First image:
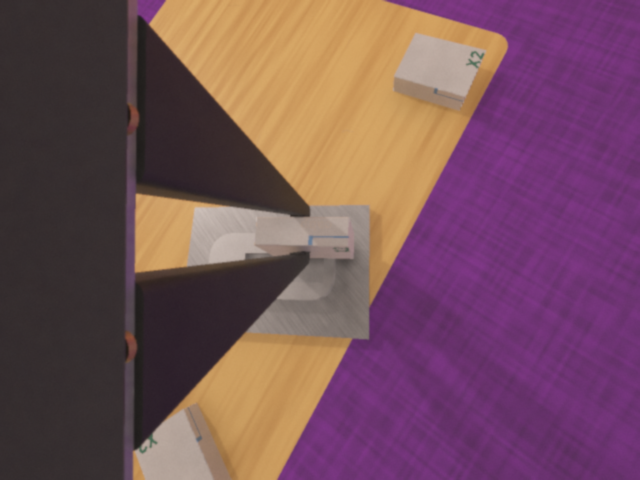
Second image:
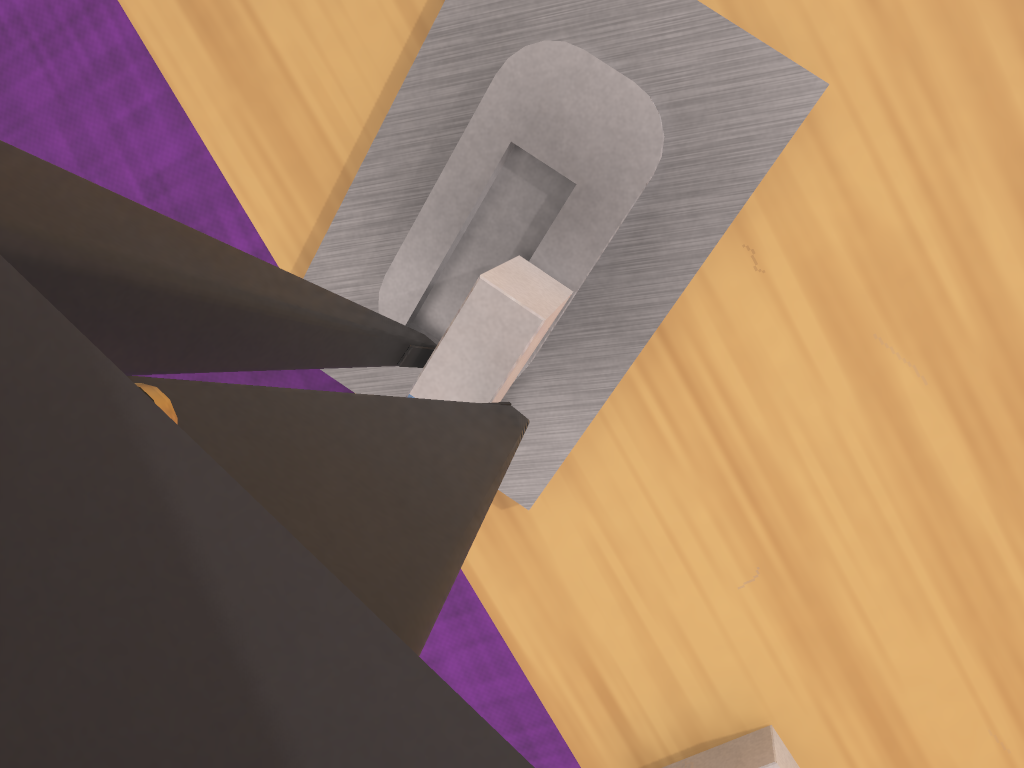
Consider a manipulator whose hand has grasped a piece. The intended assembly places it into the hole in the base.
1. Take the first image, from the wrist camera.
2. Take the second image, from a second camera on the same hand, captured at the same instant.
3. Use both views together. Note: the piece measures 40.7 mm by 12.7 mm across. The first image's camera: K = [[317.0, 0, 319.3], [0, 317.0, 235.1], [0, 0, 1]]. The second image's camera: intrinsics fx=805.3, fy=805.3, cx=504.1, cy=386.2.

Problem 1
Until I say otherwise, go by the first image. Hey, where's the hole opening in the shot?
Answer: x=282, y=267

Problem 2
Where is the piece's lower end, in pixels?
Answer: x=314, y=245

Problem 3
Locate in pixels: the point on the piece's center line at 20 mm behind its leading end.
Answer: x=306, y=237

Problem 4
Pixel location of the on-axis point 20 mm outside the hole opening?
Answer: x=270, y=261

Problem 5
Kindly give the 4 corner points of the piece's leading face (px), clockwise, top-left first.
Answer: x=277, y=233, x=354, y=234, x=353, y=258, x=275, y=257

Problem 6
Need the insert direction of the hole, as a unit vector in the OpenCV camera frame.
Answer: [0.17, 0.23, 0.96]

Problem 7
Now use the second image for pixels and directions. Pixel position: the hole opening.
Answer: x=486, y=258

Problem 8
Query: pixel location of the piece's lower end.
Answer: x=492, y=356

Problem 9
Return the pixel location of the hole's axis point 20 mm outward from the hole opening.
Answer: x=458, y=271

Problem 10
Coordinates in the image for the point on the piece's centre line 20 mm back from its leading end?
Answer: x=466, y=381

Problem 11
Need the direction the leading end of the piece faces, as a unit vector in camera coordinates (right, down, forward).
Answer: [0.22, -0.26, 0.94]

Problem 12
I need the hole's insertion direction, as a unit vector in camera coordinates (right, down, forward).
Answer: [0.22, -0.26, 0.94]

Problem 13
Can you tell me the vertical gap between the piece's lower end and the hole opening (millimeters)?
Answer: 0

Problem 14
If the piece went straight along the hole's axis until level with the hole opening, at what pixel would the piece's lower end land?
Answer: x=493, y=356

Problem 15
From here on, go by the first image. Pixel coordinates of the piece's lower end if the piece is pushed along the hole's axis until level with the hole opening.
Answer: x=314, y=245

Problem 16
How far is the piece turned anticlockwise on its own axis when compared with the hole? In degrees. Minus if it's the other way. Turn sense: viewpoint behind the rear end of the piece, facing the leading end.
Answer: -1

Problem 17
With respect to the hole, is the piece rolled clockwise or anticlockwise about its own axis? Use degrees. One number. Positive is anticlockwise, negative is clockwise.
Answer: -1

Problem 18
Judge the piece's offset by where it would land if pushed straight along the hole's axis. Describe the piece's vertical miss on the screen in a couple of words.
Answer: Too far up

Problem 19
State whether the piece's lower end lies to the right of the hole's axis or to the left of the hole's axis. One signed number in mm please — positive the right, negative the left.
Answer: 17
